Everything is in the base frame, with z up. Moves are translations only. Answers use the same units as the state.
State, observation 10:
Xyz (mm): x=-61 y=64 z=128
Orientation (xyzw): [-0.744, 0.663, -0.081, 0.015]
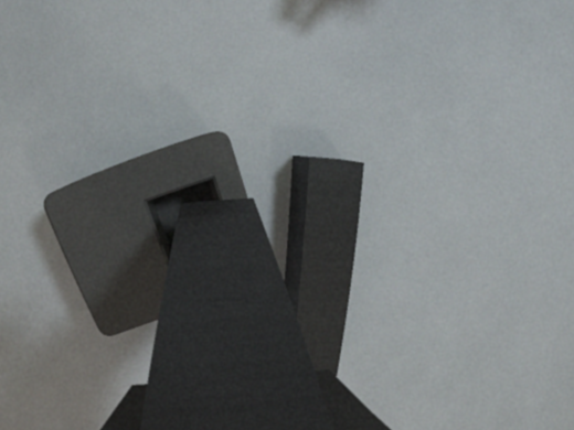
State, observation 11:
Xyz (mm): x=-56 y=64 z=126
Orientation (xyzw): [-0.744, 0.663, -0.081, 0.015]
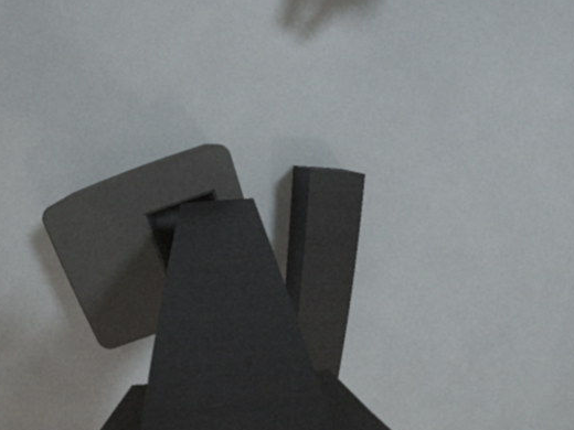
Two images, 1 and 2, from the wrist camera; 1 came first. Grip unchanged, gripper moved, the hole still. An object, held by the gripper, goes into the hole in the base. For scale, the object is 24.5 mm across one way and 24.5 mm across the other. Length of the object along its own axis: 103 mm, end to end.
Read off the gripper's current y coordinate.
64 mm
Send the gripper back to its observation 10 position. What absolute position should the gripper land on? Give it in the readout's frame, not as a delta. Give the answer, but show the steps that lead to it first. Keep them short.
Now at x=-56 y=64 z=126
Move by x=-5 y=0 z=2
x: -56 - 5 = -61
y: 64 + 0 = 64
z: 126 + 2 = 128
So: x=-61 y=64 z=128
